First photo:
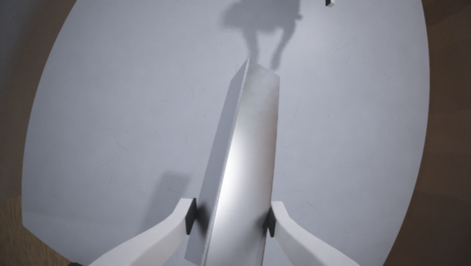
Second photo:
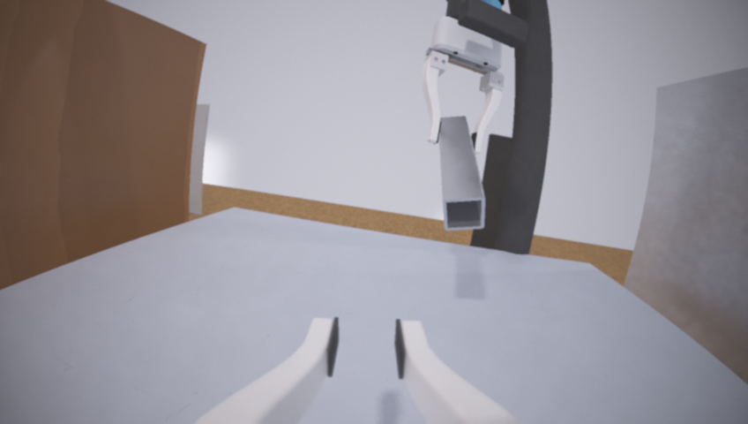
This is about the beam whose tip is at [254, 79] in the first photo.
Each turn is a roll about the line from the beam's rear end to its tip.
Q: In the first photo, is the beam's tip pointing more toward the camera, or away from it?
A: away
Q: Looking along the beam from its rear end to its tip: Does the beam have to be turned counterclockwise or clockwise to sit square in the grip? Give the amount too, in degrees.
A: 26° counterclockwise
